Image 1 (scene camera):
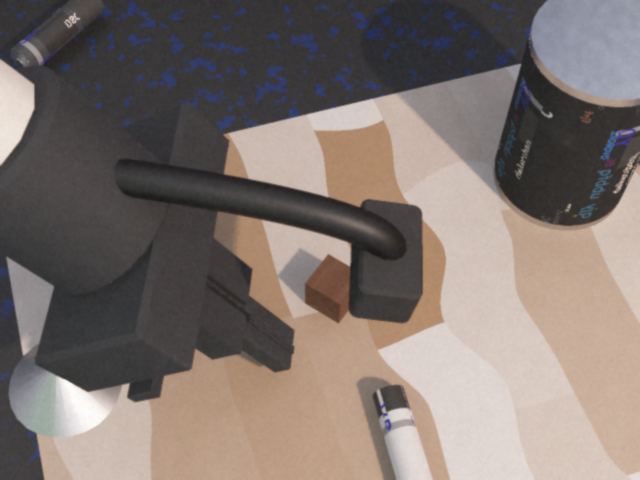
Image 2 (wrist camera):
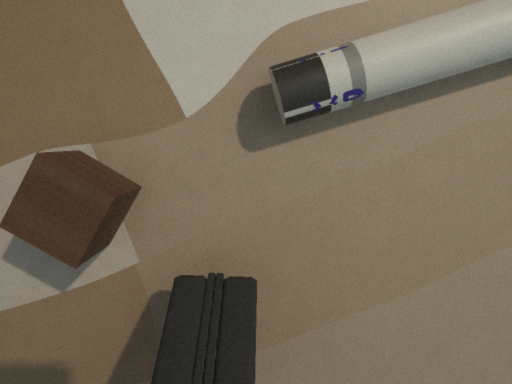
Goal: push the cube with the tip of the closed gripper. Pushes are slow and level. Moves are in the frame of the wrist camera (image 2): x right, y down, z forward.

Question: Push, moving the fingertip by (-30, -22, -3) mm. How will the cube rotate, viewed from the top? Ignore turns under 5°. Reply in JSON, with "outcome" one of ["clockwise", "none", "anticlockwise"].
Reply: {"outcome": "anticlockwise"}

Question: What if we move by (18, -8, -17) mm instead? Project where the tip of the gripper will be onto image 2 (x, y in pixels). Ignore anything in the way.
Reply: (285, 267)

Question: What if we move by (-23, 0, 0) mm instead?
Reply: (135, 283)

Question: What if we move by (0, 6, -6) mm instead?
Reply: (214, 309)
